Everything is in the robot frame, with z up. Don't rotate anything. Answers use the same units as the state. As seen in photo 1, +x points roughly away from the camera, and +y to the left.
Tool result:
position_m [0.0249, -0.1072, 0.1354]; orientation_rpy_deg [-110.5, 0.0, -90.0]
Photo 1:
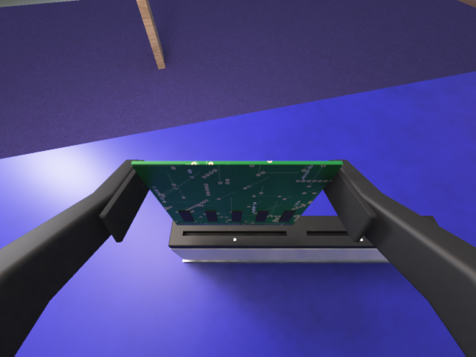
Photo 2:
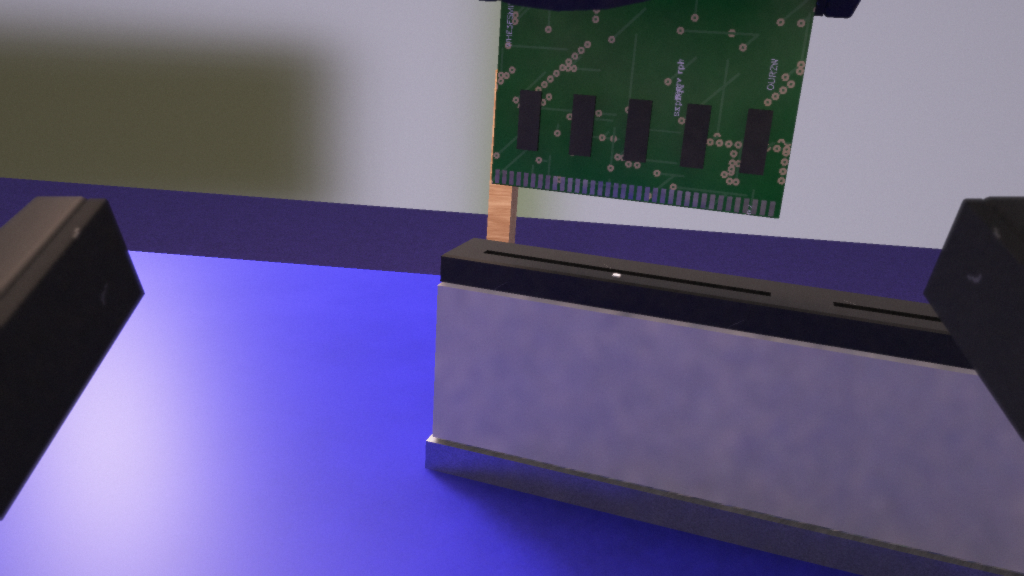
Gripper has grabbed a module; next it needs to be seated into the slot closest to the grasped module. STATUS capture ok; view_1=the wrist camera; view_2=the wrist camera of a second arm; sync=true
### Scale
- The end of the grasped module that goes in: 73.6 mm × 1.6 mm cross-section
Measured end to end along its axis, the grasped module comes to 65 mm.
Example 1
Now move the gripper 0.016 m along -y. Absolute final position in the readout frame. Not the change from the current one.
[0.0249, -0.1232, 0.1354]
